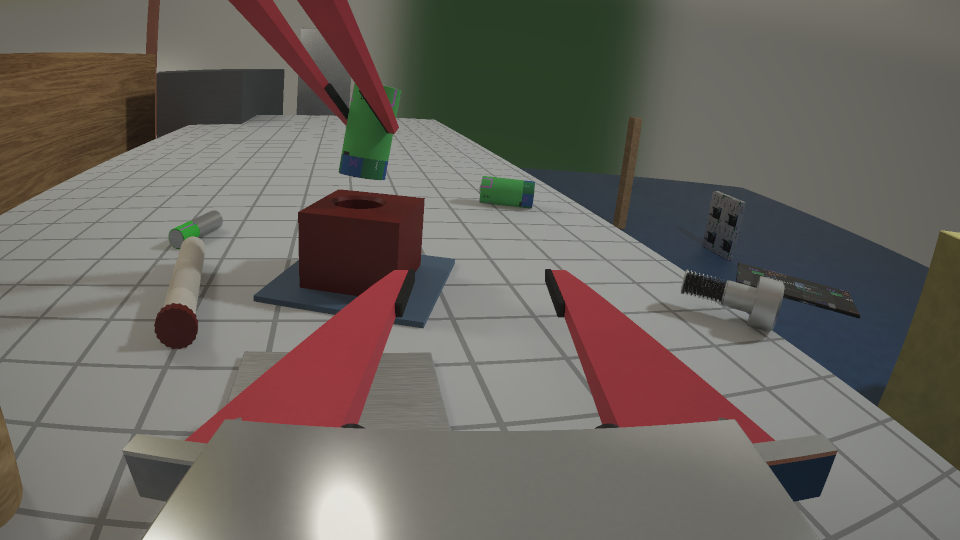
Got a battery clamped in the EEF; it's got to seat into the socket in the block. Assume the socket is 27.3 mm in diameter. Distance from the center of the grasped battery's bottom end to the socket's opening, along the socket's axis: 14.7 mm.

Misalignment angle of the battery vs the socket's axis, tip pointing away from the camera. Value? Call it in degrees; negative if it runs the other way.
-6.8
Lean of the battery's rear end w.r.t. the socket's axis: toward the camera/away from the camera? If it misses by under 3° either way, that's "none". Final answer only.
Away
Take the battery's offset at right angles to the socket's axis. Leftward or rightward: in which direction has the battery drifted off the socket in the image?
Rightward
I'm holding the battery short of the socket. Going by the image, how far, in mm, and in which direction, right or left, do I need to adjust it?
1.1 mm, left
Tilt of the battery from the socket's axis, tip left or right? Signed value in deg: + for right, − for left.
-7.1
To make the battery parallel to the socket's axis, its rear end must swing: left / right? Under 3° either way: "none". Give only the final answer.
Left
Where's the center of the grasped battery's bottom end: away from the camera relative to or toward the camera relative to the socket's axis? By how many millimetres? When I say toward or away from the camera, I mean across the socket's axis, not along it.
Hard to tell from this view: probably between 6.0 mm toward and 4.0 mm away. A closer look or another angle would help.
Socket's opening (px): (358, 201)
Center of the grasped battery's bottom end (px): (361, 176)
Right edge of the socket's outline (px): (383, 202)
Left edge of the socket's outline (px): (334, 201)
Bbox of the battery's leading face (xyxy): [338, 172, 384, 180]
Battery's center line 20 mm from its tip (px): (367, 140)
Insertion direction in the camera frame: [-0.09, 0.93, 0.35]
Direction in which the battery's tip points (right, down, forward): [-0.19, 0.96, 0.21]
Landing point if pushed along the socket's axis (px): (360, 202)
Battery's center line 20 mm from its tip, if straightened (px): (363, 140)
